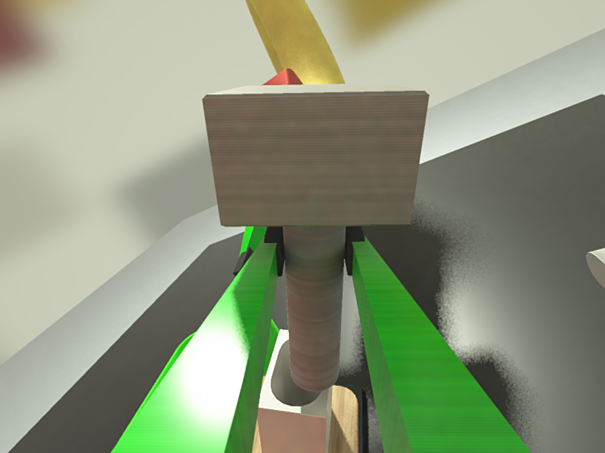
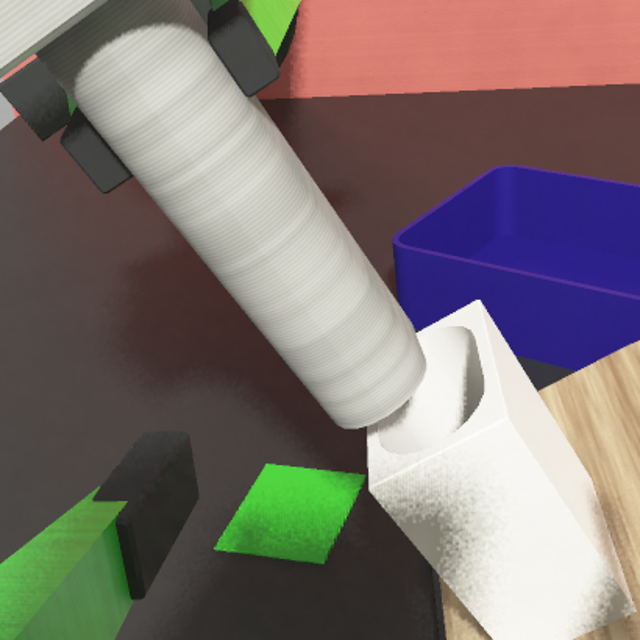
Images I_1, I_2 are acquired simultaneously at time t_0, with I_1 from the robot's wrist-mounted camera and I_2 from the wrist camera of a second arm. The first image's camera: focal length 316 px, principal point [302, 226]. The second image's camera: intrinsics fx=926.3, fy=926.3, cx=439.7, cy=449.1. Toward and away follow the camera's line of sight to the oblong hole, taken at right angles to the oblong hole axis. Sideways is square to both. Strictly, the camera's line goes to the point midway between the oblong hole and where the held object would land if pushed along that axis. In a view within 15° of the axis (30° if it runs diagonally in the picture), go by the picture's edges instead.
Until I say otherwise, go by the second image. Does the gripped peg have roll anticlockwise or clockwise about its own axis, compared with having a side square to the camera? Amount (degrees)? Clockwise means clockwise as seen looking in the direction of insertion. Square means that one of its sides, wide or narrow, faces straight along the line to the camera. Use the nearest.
10° clockwise
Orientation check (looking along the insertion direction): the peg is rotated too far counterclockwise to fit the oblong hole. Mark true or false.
True
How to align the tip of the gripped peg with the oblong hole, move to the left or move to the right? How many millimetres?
7.2 mm right
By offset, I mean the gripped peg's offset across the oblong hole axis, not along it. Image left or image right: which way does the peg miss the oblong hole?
Image left
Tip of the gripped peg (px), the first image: [314, 354]
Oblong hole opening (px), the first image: [299, 366]
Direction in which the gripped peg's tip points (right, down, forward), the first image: [0.02, 0.90, 0.44]
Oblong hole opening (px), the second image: [427, 386]
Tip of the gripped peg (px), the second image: [373, 368]
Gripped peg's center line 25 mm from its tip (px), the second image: [305, 277]
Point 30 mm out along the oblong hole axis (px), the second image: [351, 278]
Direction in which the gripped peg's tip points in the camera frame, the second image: [0.50, 0.67, 0.55]
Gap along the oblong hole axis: 9.9 mm
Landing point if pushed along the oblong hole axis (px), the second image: [397, 401]
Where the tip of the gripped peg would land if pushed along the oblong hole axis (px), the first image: [314, 368]
